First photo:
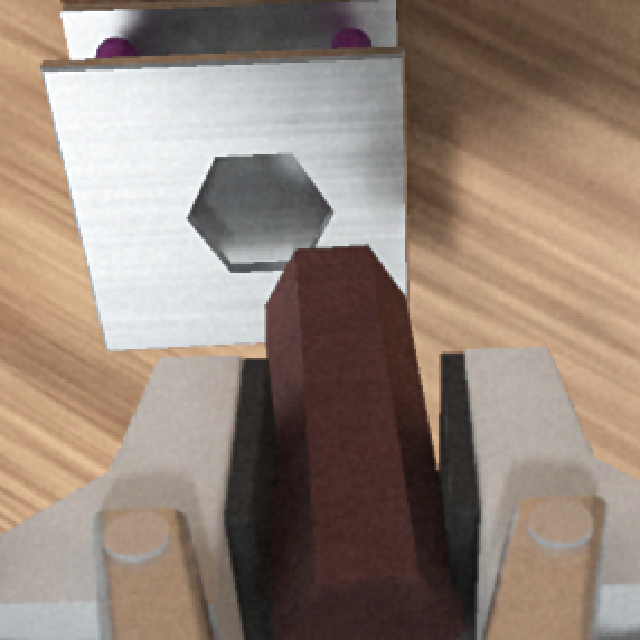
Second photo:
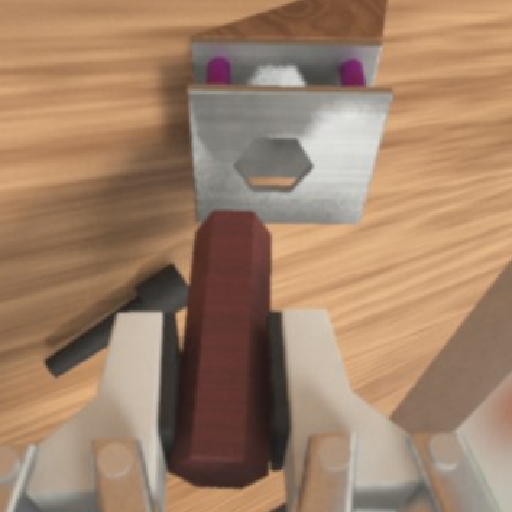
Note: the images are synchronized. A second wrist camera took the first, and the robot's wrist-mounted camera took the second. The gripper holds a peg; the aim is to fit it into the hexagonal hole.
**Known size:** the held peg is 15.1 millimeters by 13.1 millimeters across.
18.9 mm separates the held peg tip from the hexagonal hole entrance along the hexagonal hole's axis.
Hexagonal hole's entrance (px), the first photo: (260, 215)
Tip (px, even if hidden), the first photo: (335, 298)
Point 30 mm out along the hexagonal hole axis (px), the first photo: (254, 364)
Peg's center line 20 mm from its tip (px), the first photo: (347, 414)
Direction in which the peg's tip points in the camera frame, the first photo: [-0.11, -0.69, 0.72]
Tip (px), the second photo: (233, 232)
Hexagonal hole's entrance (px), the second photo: (273, 166)
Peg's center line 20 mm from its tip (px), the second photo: (228, 316)
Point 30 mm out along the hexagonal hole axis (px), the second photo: (278, 277)
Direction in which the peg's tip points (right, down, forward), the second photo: [0.04, -0.81, 0.58]
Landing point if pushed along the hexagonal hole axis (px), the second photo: (234, 166)
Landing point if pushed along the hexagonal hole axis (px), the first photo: (331, 211)

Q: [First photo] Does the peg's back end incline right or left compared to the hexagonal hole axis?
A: Right

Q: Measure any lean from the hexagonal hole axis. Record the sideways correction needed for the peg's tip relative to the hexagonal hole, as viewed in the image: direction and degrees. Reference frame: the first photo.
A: Right, 2°

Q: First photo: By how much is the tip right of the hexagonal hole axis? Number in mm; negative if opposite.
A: 8.3

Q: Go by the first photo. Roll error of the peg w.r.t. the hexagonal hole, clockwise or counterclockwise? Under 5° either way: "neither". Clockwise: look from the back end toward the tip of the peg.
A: neither

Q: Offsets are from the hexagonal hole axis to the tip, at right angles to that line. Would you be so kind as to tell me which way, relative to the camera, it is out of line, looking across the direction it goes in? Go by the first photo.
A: Toward the camera

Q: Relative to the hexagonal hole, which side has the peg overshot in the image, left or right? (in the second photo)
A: Left

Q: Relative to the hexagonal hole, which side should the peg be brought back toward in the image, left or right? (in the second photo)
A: Right
